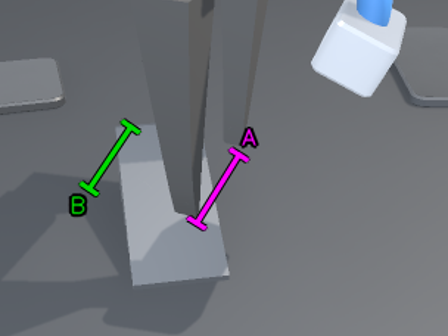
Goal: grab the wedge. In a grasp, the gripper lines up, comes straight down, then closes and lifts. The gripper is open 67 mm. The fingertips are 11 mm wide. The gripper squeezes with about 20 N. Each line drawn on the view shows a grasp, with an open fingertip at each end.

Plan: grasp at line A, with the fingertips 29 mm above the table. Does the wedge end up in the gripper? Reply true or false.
false
